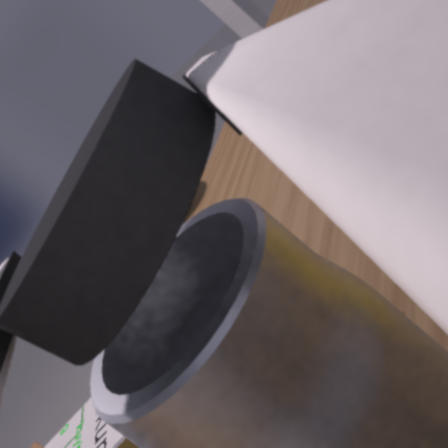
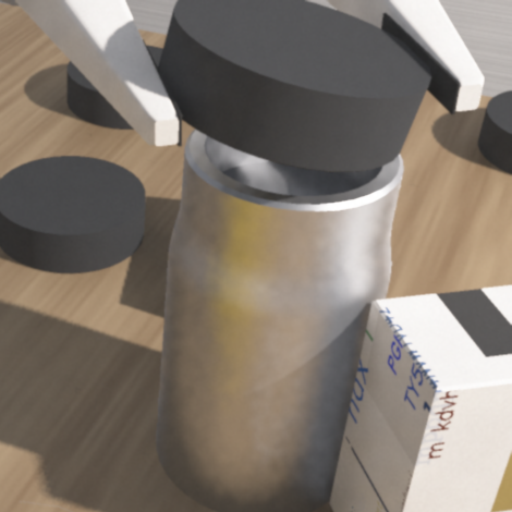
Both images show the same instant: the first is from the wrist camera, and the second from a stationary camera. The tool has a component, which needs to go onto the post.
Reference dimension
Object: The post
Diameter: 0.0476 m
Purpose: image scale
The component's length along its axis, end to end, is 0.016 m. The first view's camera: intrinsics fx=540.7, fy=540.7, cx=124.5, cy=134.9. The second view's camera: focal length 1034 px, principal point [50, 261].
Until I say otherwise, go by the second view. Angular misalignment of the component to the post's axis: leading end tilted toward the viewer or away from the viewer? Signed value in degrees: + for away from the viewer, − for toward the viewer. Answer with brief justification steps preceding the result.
If it were straight, the component would be seen about 64° from end-on
It's seen about 68° from end-on
Its tail end leans 68 - 64 = 4° away from the viewer, so its leading end points toward the viewer
Final answer: -4
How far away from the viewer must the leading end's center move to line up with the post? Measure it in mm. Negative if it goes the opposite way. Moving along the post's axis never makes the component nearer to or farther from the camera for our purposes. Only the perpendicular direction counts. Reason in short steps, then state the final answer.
The second view: leading end at [277, 108], post at [293, 150]
The first view: leading end at [139, 225], post at [168, 295]
Let g be the gap along the axis, d the offset away from the second view's camera, and s the offset to the right in the second view
s ≈ -4.5 mm
In the second view it looks 8.3 mm out along the axis: 0.88 g + 0.47 d + 0.01 s = 8.3
In the first view it looks 11.8 mm out along the axis: 0.93 g - 0.28 d + 0.24 s = 11.8
Solving: g = 12.3 mm, d = -5.2 mm
Final answer: 5.2
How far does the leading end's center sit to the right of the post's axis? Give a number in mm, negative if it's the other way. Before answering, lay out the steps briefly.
Leading end at [277, 108], post at [293, 150]
Gap along the axis ≈ 12.3 mm
Pushed straight on, it lands at [270, 159]
Its miss has a component of 20.7 px to the left
Scale that way ≈ 4.64 px/mm
Offset = 20.7 / 4.64 = 4.5 mm
Final answer: -4.5
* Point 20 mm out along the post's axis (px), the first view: [86, 230]
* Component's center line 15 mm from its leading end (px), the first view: [69, 188]
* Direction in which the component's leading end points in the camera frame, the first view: [0.87, 0.48, 0.10]
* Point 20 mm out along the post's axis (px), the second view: [304, 66]
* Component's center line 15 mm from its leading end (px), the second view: [299, 42]
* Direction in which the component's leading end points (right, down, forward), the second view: [-0.19, 0.82, 0.55]
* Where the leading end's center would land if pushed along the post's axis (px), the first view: [188, 264]
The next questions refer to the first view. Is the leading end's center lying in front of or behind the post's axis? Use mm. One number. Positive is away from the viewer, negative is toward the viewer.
1.3
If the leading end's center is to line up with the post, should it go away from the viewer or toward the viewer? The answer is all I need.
Toward
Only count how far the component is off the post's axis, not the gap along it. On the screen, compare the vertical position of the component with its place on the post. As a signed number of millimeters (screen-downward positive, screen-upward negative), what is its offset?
-6.8 mm
